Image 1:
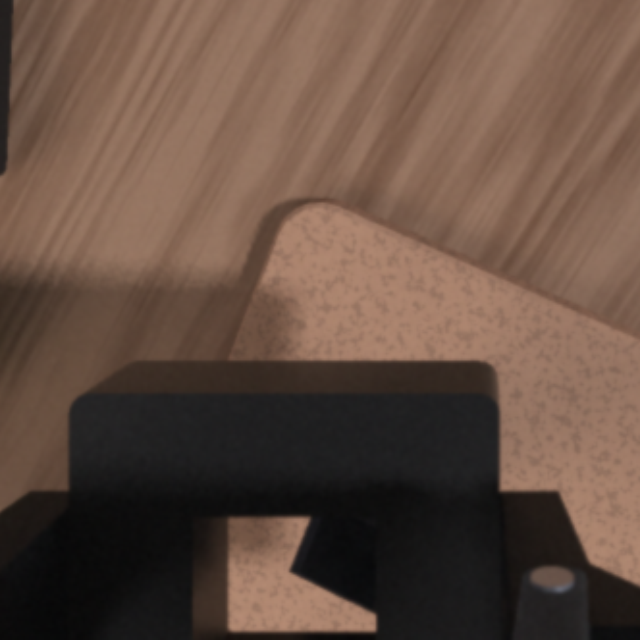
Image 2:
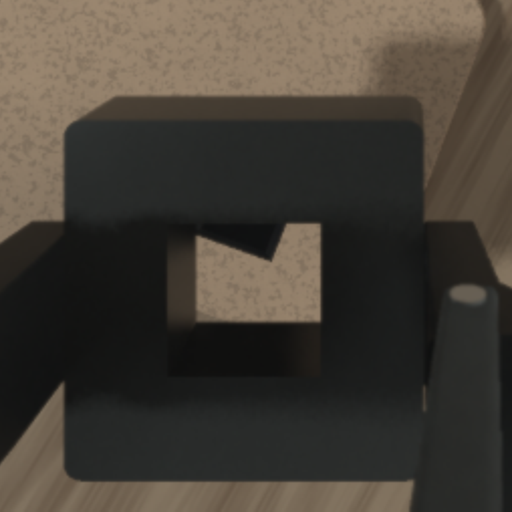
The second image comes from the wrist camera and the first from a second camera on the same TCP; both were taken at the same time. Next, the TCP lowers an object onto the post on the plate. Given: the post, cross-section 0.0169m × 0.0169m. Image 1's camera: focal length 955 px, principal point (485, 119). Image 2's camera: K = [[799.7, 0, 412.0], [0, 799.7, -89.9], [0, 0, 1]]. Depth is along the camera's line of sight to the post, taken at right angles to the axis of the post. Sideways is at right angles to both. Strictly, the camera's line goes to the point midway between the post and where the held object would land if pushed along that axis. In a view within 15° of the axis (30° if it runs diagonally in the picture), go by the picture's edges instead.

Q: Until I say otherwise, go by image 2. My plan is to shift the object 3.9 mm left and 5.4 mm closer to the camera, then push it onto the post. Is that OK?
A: No. Swing the object's back end 9° right and 5° closer to the camera, pivoting on its leading end. Twist it 22° clockwise, as seen from its back end. Then make that move, and push it straight on.
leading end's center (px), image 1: (308, 550)
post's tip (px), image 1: (349, 556)
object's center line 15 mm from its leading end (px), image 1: (287, 601)
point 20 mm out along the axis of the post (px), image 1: (305, 633)
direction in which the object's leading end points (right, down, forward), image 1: [0.00, 0.00, 1.00]
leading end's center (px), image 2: (264, 253)
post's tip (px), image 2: (247, 207)
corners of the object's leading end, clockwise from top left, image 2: (105, 94), (423, 94), (423, 413), (105, 413)
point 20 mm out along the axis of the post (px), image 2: (242, 242)
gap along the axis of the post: 9.1 mm
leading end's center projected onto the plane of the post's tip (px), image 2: (265, 237)
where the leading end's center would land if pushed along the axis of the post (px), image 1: (328, 520)
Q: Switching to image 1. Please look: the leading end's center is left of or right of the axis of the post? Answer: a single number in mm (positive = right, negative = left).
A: -5.8
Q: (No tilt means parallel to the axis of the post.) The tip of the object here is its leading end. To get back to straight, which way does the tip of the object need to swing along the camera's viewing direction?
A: Toward the camera
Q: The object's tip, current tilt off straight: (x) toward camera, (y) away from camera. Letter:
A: y
